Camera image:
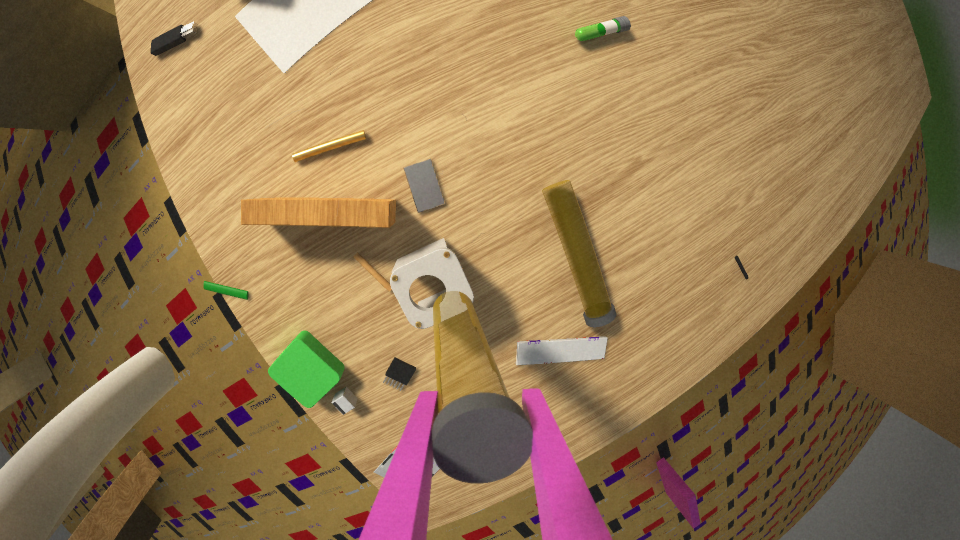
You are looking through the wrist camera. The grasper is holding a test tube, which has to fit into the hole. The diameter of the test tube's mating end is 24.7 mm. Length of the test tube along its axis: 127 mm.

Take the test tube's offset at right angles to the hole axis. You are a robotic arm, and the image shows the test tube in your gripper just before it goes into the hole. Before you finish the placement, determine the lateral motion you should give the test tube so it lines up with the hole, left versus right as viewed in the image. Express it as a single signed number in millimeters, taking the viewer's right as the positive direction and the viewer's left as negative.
-15.1 mm

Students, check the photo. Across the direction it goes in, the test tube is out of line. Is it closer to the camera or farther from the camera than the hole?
Farther

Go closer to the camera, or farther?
Closer.

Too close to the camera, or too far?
Too far.
